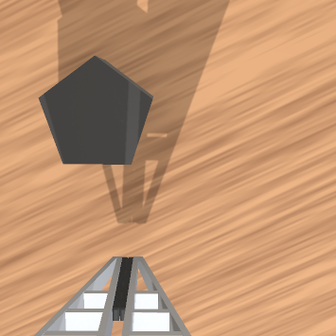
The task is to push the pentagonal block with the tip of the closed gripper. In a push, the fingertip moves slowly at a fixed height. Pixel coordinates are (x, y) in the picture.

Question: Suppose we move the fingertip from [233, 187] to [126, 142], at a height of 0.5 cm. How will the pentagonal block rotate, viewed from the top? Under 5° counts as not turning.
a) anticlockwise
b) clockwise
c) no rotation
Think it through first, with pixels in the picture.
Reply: In the picture, it goes mostly left.
The center of mass is at [101, 113].
The push's line passes below the center of mass.
Pushing left, below the center of mass, turns it clockwise.
Answer: b
